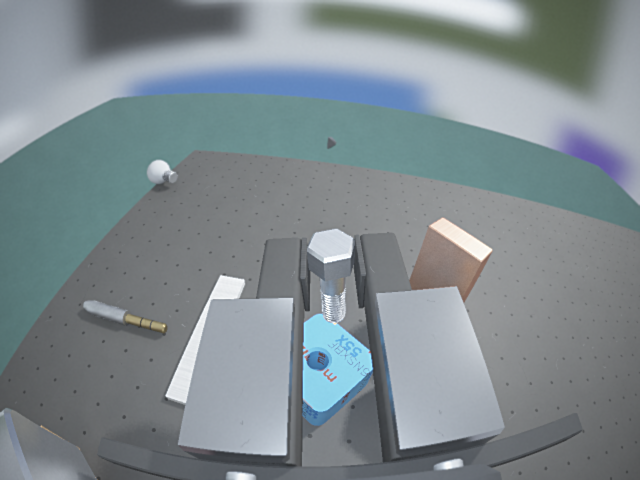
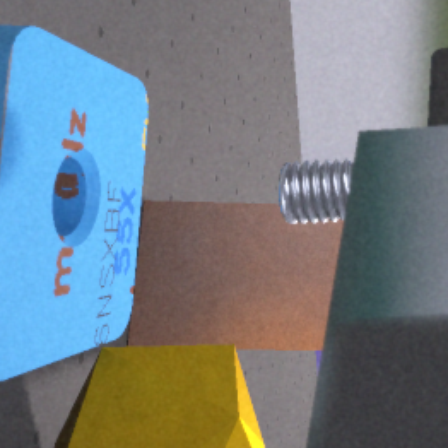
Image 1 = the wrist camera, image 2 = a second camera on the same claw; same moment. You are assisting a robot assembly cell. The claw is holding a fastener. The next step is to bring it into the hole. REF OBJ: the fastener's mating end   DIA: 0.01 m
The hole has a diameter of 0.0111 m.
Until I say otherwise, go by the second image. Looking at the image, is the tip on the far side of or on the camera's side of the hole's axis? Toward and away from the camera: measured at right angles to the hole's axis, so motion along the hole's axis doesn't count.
far side
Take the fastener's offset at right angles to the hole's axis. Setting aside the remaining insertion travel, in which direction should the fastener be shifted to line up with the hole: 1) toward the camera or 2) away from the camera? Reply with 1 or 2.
1
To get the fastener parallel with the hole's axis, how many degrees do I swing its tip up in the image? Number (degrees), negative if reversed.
5
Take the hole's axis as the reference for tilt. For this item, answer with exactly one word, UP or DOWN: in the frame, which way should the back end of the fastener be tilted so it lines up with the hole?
DOWN
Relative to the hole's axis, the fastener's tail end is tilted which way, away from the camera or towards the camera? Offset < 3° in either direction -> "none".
towards
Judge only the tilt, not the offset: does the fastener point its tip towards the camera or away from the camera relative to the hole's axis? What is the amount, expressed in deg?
away, 6°
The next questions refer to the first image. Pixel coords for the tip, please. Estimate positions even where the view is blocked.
(333, 314)
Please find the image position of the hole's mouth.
(317, 359)
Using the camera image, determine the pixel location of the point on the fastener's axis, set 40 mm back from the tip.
(331, 244)
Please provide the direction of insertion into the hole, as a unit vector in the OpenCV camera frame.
[-0.07, 0.77, 0.63]
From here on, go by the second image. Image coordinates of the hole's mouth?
(78, 197)
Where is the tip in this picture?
(287, 193)
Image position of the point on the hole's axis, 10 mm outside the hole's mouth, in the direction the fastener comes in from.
(150, 199)
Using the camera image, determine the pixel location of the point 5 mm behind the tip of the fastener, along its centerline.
(319, 191)
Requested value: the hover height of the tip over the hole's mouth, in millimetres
27 mm
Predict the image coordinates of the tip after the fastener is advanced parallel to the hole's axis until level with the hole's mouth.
(106, 188)
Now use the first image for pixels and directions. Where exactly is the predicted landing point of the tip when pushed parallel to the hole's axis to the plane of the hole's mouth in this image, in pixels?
(327, 346)
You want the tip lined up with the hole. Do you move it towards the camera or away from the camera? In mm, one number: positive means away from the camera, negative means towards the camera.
-8
